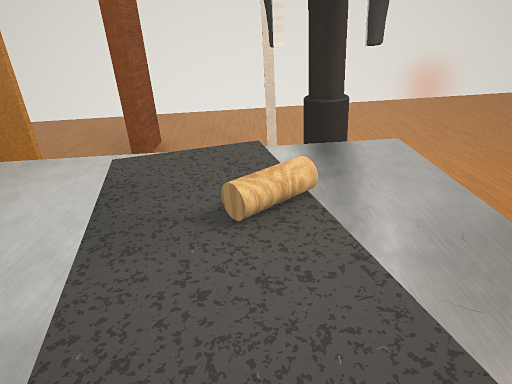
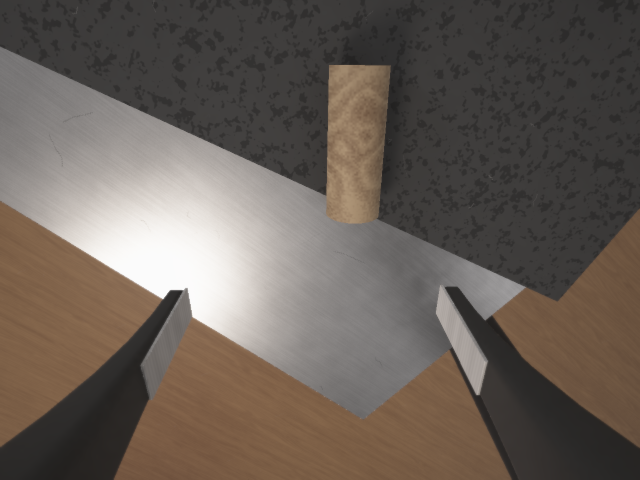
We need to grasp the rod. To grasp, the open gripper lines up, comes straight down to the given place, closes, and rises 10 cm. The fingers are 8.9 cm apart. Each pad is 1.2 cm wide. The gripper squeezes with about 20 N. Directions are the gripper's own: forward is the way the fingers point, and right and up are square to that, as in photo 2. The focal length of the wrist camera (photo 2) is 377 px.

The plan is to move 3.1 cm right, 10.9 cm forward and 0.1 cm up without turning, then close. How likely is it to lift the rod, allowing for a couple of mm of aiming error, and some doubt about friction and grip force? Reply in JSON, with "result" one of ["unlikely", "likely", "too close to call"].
{"result": "too close to call"}

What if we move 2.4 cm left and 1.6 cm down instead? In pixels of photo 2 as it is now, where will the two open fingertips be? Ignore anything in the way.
(131, 338) and (368, 335)

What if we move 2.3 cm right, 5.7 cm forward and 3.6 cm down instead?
(274, 296) and (439, 294)
